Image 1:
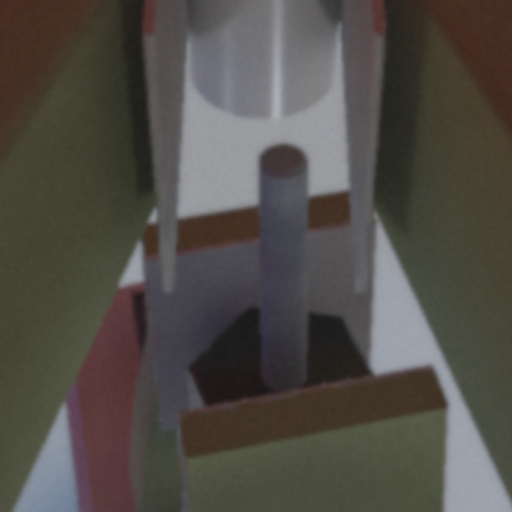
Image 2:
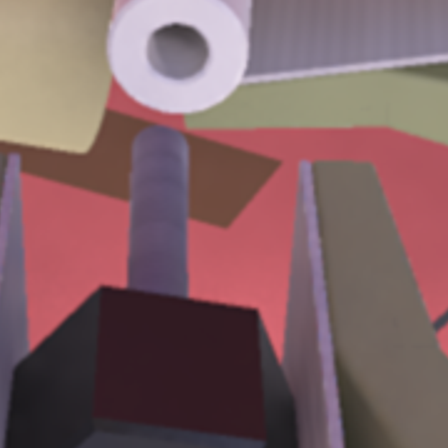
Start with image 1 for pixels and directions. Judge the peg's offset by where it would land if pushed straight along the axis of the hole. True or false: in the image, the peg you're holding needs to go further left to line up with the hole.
True
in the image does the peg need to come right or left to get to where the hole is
left
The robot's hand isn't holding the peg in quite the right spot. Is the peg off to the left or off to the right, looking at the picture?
It's off to the right.
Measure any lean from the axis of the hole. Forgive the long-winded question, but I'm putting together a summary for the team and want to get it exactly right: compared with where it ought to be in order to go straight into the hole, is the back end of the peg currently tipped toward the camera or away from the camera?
Toward
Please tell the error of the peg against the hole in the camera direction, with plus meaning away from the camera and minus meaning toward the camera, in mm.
+1.0 mm
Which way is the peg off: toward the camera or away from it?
Away from the camera, 1.0 mm.
